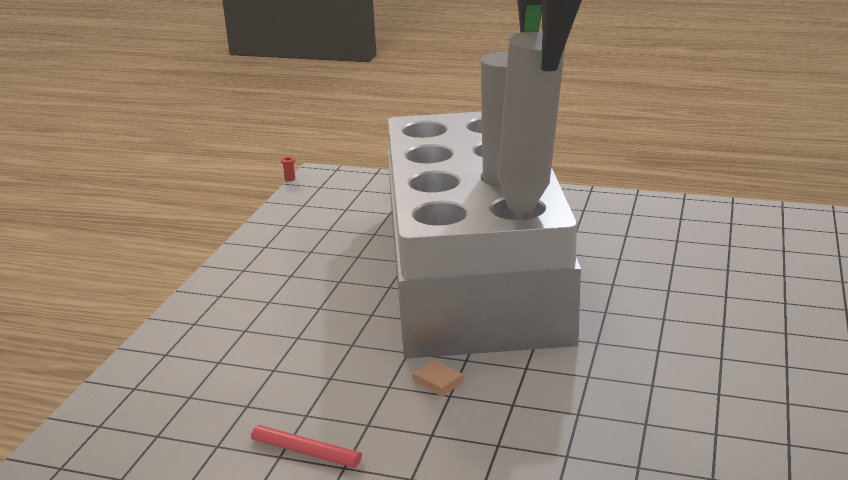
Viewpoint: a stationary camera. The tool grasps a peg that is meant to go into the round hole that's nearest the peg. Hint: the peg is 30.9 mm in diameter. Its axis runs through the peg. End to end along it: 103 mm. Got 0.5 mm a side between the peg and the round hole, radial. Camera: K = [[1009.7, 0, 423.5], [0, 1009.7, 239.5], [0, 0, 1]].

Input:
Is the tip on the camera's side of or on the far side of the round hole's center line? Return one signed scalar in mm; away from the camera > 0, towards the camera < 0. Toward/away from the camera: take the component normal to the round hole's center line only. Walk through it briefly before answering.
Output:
Tip at (520, 207), round hole at (517, 207)
Gap along the axis ≈ 0.8 mm
Pushed straight in, it lands at (520, 208)
Its miss has a component of 0.9 px towards the camera
Scale that way ≈ 0.72 px/mm
Offset = 0.9 / 0.72 = 1.2 mm
Answer: -1.2
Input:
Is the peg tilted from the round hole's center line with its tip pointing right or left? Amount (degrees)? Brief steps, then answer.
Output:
Tip at (520, 207)
50 mm back along its center line: (528, 129)
If it were straight, that would be at (520, 128)
The difference has a component of 7.5 px right
At about 1.75 px/mm, that's 7.5 / 1.75 = 4.3 mm
Its top leans asin(4.3 / 50) = 5° that way, so its tip points left
Answer: left, 5°
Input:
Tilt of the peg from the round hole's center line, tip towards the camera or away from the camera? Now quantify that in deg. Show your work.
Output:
Tip at (520, 207)
50 mm back along its center line: (528, 129)
If it were straight, that would be at (520, 128)
The difference has a component of 1.1 px towards the camera
At about 0.63 px/mm, that's 1.1 / 0.63 = 1.7 mm
Its top leans asin(1.7 / 50) = 2° that way, so its tip points away from the camera
Answer: away, 2°
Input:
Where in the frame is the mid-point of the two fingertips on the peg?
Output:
(538, 59)
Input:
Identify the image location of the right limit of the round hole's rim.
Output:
(544, 207)
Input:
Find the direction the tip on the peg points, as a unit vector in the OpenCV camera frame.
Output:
[-0.04, 0.87, 0.49]
